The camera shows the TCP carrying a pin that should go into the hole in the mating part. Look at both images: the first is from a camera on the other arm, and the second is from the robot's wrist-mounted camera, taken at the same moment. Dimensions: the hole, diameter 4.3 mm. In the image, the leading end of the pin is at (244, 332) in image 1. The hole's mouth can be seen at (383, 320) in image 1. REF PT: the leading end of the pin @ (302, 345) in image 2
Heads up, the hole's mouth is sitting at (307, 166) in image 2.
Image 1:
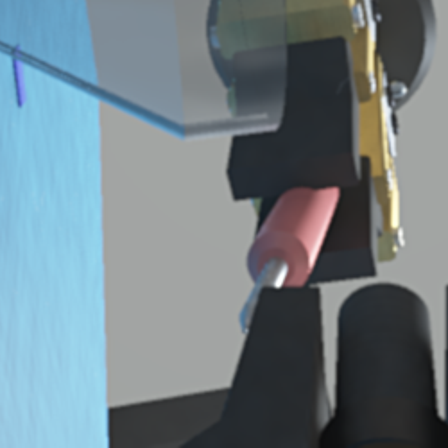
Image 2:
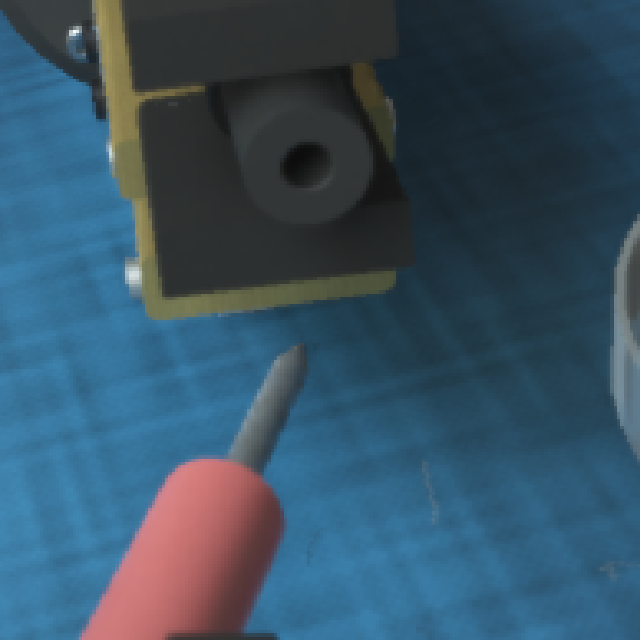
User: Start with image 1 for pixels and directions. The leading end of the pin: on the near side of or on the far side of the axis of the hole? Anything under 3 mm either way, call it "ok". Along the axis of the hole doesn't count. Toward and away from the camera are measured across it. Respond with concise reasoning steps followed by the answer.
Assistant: Image 1: tip at (244, 332), hole at (383, 320)
Image 2: tip at (302, 345), hole at (307, 166)
Let g be the gap along the axis, d the offset away from image 1's camera, and s the offset to the right in image 1
s ≈ -16.8 mm
In image 1 it looks -1.2 mm out along the axis: 0.64 g - 0.76 d - 0.08 s = -1.2
In image 2 it looks -5.7 mm across the axis (right is positive): -0.99 d + 0.1 s = -5.7
Solving: g = 0.8 mm, d = 4.1 mm
Final answer: Far side
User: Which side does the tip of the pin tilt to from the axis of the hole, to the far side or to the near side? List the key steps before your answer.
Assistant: Tip at (244, 332)
50 mm back along its center line: (296, 224)
If it were straight, that would be at (277, 130)
The difference has a component of 83.4 px to the far side
At about 5.0 px/mm, that's 83.4 / 5.0 = 16.7 mm
Its rear end leans asin(16.7 / 50) = 20° that way, so its tip points to the near side
Final answer: Near side
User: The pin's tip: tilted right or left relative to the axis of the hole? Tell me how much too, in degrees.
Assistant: Left, 5°
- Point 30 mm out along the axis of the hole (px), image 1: (380, 183)
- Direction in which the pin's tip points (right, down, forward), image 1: [-0.10, 0.06, -0.99]
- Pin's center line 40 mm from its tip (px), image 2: (179, 602)
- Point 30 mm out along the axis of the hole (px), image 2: (366, 334)
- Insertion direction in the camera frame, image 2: [0.05, -0.38, 0.92]
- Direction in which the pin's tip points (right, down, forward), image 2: [0.39, -0.36, 0.85]
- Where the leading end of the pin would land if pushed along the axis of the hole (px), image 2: (301, 341)
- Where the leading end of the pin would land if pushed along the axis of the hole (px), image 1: (243, 336)
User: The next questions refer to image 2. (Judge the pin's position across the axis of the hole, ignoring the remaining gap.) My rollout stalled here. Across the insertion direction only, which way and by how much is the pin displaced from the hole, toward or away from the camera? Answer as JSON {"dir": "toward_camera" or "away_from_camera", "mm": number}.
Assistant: {"dir": "away_from_camera", "mm": 16.5}
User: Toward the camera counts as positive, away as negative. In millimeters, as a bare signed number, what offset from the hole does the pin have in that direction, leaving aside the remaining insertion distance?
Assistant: -16.5
